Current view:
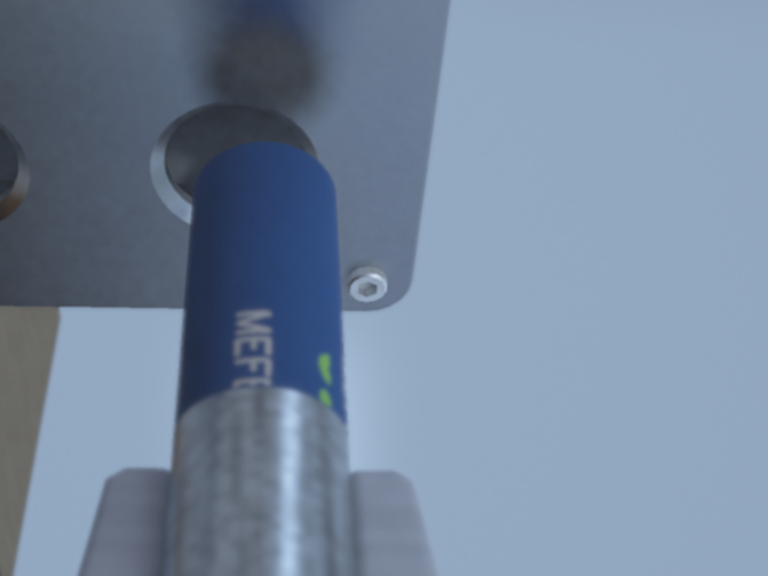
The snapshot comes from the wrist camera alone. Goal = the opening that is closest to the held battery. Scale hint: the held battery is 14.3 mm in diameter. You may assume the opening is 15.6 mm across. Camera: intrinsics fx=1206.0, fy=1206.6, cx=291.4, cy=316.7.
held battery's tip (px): (264,197)
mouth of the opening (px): (235,171)
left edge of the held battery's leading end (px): (192,194)
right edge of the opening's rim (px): (306,174)
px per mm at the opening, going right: 9.2
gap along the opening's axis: 10.4 mm
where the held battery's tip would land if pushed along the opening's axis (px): (265,134)

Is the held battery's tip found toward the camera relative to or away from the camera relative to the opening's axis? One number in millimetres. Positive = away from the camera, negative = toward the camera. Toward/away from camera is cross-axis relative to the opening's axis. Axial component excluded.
-5.1

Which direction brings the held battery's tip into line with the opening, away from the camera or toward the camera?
away
